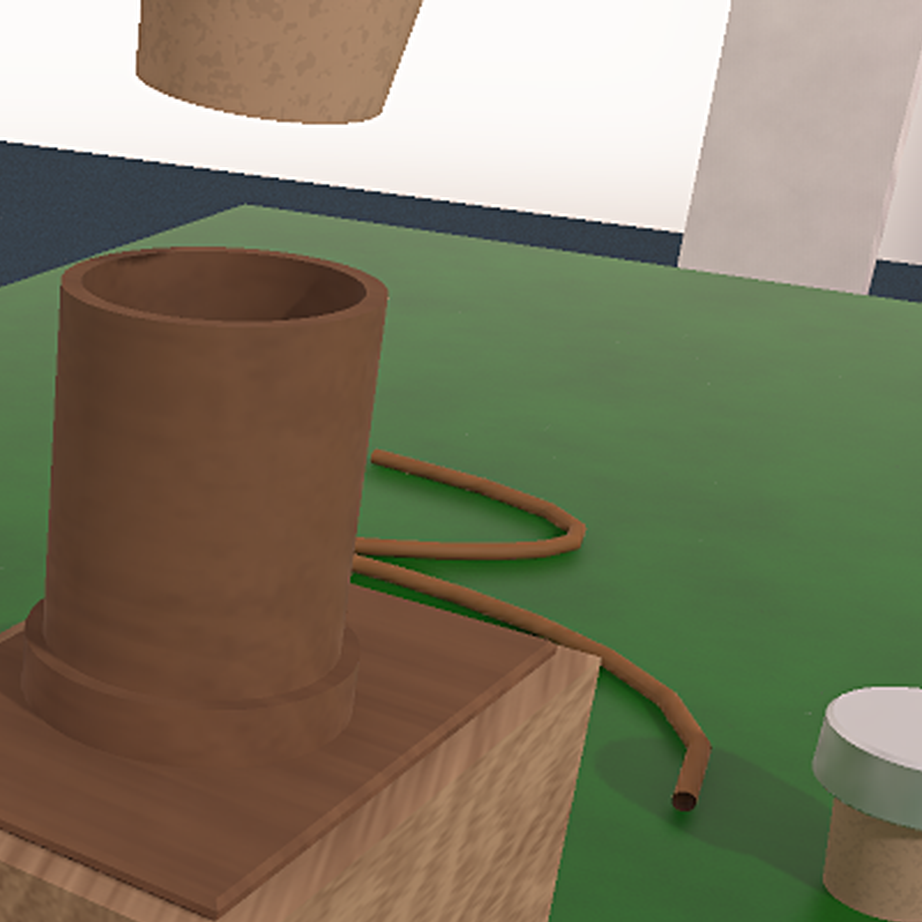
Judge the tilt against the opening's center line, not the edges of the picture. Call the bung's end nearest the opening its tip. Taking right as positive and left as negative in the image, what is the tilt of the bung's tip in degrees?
-7°
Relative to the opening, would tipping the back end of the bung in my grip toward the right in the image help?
No
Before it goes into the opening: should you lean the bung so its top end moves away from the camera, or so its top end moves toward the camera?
away
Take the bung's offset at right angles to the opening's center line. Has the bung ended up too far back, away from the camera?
No
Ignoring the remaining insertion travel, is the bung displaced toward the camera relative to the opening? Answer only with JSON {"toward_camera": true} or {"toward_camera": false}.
{"toward_camera": true}
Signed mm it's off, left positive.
-1.6 mm
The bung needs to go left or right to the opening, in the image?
Left
